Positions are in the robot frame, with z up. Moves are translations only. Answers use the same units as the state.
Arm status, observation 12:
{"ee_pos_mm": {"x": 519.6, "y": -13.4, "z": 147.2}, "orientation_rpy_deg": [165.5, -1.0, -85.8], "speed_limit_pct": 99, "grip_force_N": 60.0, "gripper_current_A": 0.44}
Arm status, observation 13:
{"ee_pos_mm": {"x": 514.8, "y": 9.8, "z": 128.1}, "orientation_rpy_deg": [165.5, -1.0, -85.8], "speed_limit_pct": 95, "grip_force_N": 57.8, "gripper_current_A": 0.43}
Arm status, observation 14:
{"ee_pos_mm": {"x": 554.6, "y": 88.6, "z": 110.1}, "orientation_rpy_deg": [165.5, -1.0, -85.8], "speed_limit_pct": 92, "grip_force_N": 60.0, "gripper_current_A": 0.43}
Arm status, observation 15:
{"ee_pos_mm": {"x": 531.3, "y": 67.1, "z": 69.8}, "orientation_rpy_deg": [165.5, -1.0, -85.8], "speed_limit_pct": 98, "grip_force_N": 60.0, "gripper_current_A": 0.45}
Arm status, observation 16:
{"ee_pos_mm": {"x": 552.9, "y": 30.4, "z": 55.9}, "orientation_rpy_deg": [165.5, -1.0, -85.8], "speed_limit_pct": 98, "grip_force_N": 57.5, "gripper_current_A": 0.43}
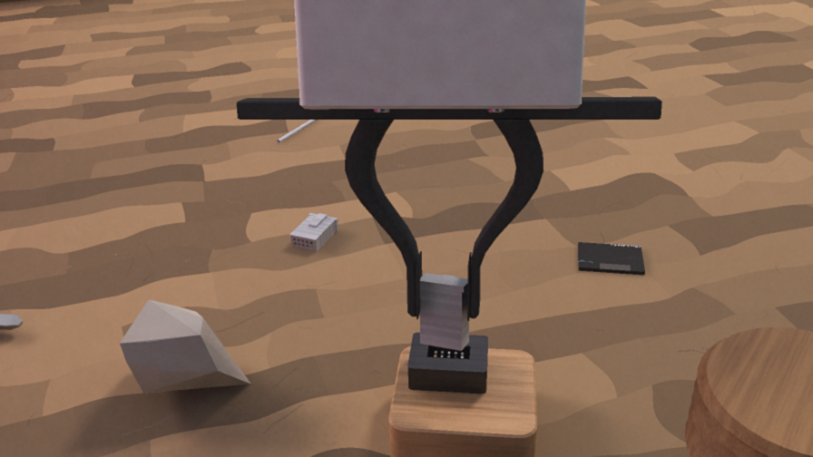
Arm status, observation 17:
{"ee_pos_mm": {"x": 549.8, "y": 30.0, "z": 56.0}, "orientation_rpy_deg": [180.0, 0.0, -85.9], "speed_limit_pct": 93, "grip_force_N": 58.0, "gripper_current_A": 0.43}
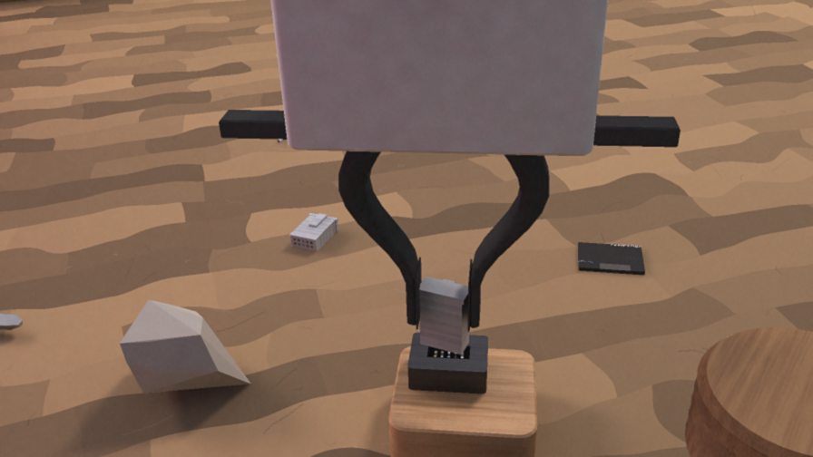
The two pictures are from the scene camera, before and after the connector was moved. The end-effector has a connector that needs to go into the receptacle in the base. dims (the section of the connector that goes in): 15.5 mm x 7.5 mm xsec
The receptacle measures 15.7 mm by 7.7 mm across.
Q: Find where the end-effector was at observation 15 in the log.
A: {"x": 531.3, "y": 67.1, "z": 69.8}
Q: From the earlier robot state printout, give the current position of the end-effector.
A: {"x": 549.8, "y": 30.0, "z": 56.0}
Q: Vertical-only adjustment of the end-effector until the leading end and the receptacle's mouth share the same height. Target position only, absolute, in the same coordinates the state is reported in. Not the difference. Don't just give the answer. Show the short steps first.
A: Now at {"x": 549.8, "y": 30.0, "z": 56.0}
Move by {"x": 0.0, "y": 0.0, "z": -12.9}
x: 549.8 + 0.0 = 549.8
y: 30.0 + 0.0 = 30.0
z: 56.0 - 12.9 = 43.1
So: {"x": 549.8, "y": 30.0, "z": 43.1}
